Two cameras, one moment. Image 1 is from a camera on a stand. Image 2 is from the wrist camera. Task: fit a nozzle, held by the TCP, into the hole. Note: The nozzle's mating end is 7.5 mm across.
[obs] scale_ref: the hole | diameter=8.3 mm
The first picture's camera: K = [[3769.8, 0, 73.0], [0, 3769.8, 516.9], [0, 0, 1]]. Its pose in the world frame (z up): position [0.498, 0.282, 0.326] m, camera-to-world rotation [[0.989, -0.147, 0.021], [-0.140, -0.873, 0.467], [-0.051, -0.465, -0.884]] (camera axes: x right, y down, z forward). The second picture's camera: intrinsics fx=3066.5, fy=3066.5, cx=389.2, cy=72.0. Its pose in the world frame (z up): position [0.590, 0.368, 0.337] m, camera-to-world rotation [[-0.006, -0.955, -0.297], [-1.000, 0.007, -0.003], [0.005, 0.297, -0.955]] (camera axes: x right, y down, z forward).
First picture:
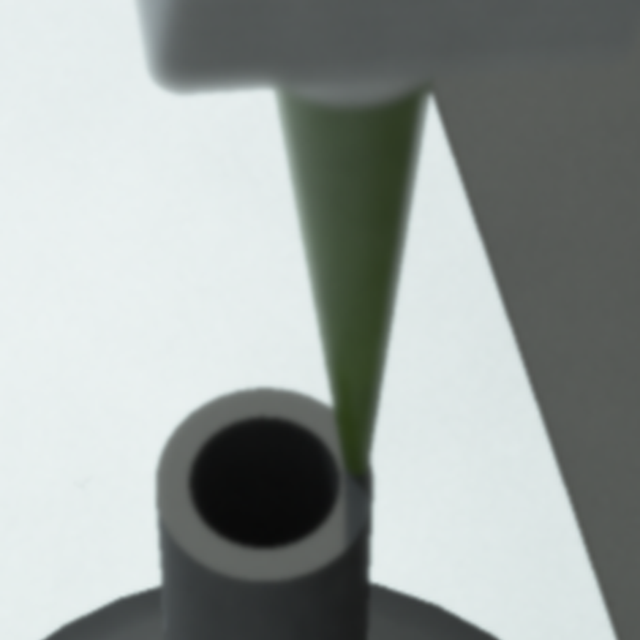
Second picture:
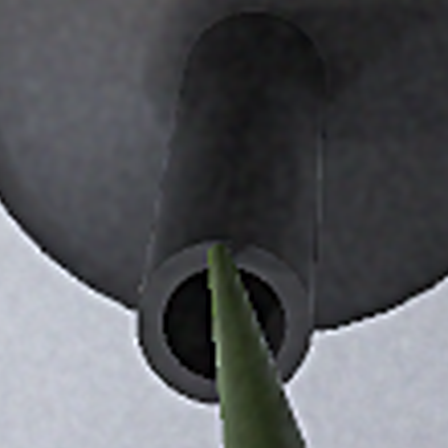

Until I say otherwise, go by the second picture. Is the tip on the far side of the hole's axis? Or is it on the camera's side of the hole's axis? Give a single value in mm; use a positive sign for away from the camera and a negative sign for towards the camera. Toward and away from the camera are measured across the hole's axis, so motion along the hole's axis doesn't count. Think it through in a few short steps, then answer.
The second picture: tip at (219, 254), hole at (224, 324)
The first picture: tip at (356, 462), hole at (264, 482)
Let g be the gap along the axis, d the offset away from the second picture's camera, and s the offset to the right in the second picture
s ≈ -0.9 mm
In the second picture it looks -4.6 mm out along the axis: 0.38 g + 0.93 d + 0.01 s = -4.6
In the first picture it looks 1.0 mm out along the axis: 0.47 g - 0.01 d - 0.88 s = 1.0
Solving: g = 0.3 mm, d = -5.1 mm
So: -5.1

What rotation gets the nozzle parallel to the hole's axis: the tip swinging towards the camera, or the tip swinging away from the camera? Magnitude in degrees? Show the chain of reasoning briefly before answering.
Tip at (219, 254)
20 mm back along its center line: (248, 383)
If it were straight, that would be at (203, 371)
The difference has a component of 7.4 px away from the camera
At about 15.28 px/mm, that's 7.4 / 15.28 = 0.5 mm
Its back end leans asin(0.5 / 20) = 1° that way, so its tip points towards the camera
So: 1° away

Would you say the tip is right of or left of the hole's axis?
left

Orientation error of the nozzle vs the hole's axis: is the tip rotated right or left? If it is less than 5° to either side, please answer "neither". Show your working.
Tip at (219, 254)
20 mm back along its center line: (248, 383)
If it were straight, that would be at (203, 371)
The difference has a component of 46.7 px right
At about 16.53 px/mm, that's 46.7 / 16.53 = 2.8 mm
Its back end leans asin(2.8 / 20) = 8° that way, so its tip points left
So: left
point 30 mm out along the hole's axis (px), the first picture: (260, 183)
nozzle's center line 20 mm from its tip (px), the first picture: (355, 322)
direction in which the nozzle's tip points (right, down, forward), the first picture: [0.07, 0.33, 0.94]
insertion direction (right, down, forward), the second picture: [-0.01, -0.30, 0.95]
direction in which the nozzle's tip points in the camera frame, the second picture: [-0.14, -0.34, 0.93]
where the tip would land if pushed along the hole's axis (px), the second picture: (219, 253)
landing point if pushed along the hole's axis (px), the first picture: (356, 465)

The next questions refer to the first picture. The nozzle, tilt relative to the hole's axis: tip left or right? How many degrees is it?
1° right

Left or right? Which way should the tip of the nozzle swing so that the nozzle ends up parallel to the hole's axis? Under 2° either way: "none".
none
